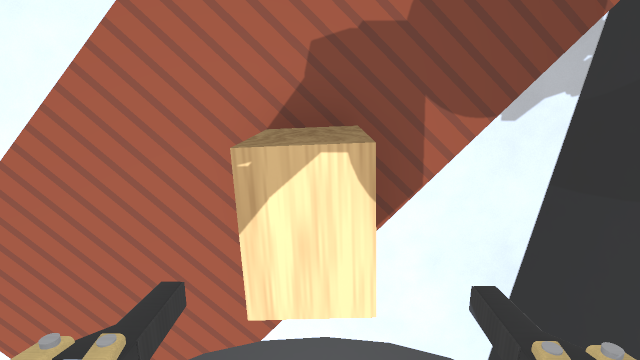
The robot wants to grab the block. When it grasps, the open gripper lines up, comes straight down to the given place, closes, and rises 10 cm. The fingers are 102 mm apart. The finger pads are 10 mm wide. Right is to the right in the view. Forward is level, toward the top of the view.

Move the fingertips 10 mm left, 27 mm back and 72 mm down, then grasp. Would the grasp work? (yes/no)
yes
